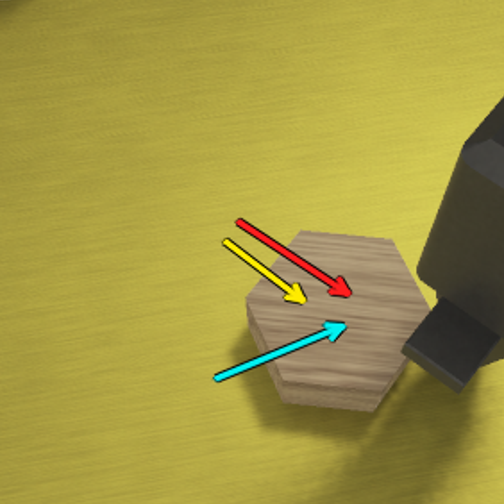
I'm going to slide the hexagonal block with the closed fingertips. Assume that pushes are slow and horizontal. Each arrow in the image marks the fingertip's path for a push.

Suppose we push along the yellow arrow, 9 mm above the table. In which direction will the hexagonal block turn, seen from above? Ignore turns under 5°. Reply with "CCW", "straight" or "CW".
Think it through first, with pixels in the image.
The push goes from [225, 241] to [302, 300].
In the image, it goes mostly right.
The center of mass is at [337, 321]. Projected to the push's height, it's at [336, 325].
The push's line passes through the center of mass.
Pushing right, through the center of mass, slides it with almost no turn.
Answer: straight
